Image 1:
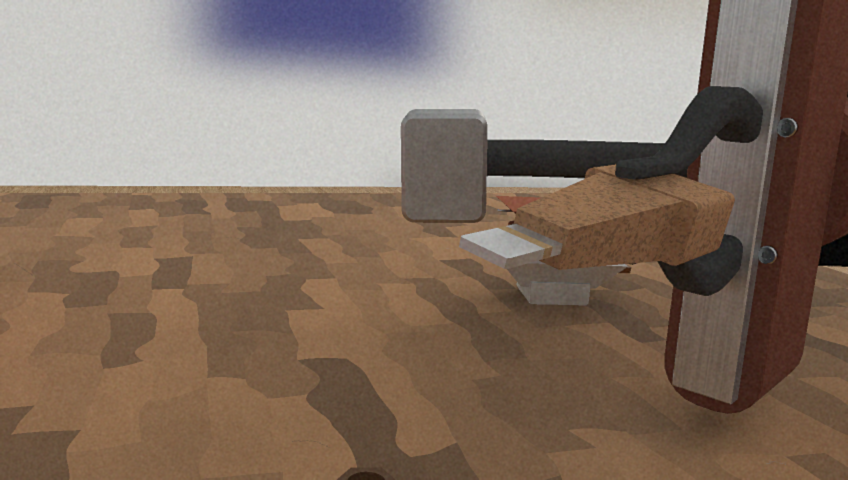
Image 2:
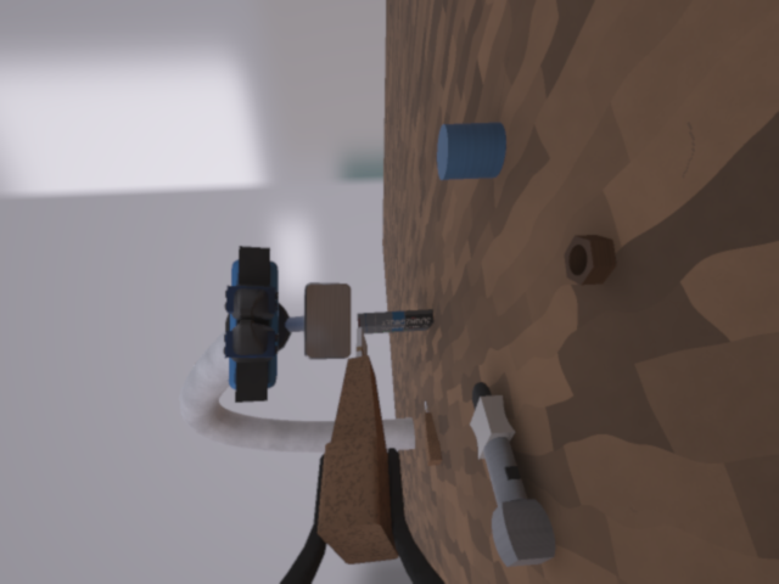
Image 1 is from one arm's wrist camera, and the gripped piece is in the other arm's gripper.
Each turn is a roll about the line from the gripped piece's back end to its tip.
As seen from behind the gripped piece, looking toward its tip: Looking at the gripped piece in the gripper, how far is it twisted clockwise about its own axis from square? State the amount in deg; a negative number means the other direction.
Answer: -10.1
